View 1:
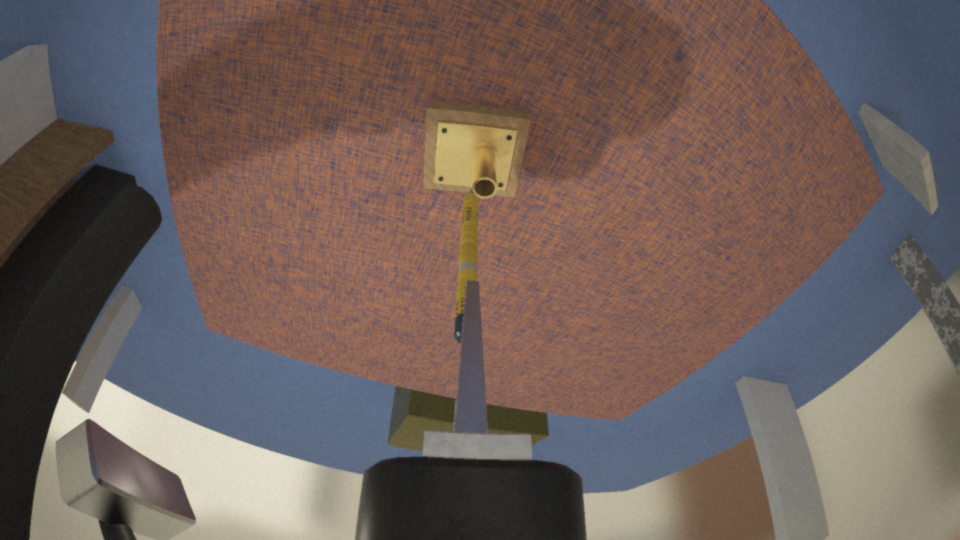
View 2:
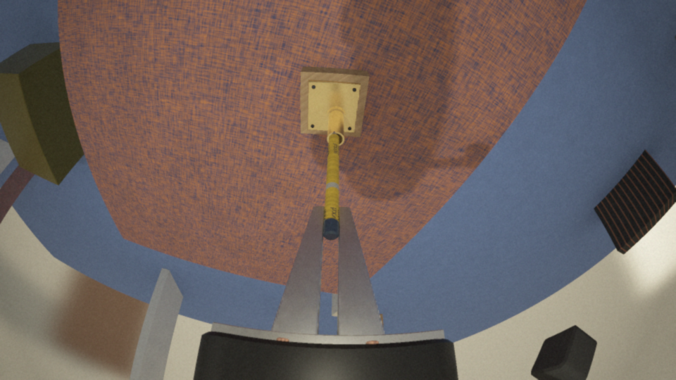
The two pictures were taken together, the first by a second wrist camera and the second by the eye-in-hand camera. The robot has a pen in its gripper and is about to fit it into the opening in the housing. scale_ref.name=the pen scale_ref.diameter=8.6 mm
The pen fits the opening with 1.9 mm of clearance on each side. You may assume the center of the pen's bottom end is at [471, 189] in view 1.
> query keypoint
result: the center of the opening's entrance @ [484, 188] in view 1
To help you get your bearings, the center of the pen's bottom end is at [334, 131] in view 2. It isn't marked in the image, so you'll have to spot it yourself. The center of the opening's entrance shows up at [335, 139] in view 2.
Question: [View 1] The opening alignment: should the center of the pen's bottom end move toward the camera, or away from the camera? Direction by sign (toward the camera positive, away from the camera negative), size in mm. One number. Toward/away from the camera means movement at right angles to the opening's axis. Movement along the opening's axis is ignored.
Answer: +1
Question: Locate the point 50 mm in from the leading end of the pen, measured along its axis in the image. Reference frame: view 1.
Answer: [468, 242]
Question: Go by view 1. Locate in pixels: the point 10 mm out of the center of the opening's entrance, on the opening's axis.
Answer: [484, 197]
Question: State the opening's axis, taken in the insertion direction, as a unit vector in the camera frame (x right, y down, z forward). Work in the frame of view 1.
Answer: [0.02, -0.71, 0.70]
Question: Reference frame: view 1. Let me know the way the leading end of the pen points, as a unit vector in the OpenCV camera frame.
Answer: [0.02, -0.71, 0.70]
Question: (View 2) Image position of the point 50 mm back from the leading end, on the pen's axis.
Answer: [333, 169]
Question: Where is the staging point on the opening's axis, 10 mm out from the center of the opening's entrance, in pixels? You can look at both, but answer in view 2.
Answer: [335, 145]
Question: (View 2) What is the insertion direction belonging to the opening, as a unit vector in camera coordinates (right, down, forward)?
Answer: [0.02, -0.71, 0.70]
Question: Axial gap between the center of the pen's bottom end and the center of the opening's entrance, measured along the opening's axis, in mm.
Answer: 0 mm
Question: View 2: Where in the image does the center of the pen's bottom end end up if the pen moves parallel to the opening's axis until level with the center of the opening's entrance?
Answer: [334, 131]
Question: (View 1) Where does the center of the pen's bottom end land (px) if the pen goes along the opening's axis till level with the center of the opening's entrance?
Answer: [471, 189]
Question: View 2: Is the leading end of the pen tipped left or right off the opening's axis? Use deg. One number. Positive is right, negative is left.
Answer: 0
